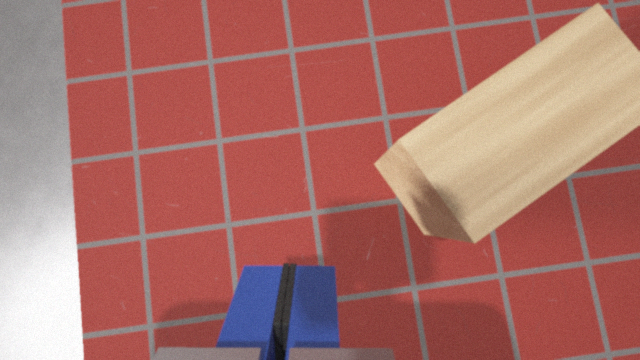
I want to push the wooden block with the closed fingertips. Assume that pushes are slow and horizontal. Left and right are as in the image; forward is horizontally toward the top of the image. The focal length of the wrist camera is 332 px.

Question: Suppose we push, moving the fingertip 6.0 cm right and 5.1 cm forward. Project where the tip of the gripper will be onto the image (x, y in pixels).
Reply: (471, 134)

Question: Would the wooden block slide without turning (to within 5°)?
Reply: No
